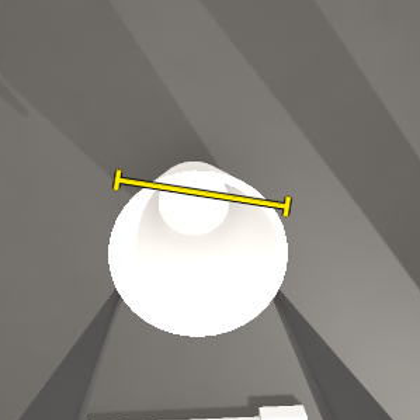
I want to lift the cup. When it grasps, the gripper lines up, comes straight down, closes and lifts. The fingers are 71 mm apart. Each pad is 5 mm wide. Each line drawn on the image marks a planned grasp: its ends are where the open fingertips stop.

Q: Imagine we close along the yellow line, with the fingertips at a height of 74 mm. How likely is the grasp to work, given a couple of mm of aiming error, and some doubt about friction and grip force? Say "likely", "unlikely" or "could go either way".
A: unlikely
